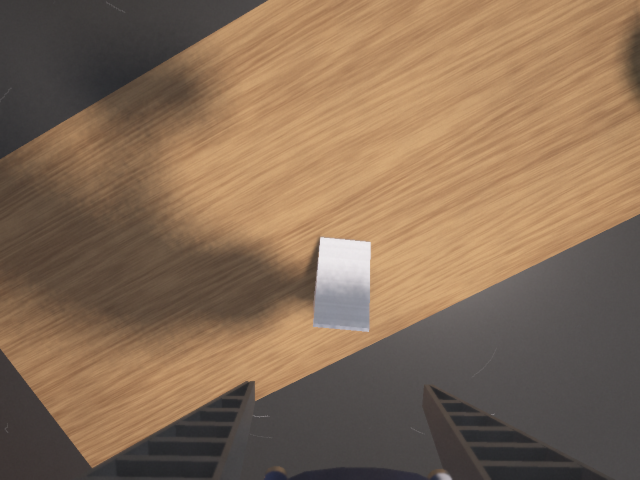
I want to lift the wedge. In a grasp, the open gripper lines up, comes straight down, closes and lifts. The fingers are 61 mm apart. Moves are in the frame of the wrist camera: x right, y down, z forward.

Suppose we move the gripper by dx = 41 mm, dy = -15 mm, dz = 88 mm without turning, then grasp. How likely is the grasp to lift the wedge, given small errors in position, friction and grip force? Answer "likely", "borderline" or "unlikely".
unlikely

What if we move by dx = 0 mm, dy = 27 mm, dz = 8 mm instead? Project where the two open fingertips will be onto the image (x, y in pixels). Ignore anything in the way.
[258, 454] and [417, 457]

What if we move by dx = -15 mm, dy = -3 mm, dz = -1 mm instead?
[213, 385] and [382, 388]

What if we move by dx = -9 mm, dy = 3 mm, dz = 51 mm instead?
[253, 357] and [376, 360]

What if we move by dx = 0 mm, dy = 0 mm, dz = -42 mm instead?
[228, 456] and [465, 460]

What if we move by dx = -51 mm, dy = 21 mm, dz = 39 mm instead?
[158, 405] and [291, 407]

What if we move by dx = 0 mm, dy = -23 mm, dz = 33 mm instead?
[267, 310] and [403, 313]

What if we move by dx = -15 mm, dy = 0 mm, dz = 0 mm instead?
[212, 392] and [381, 395]
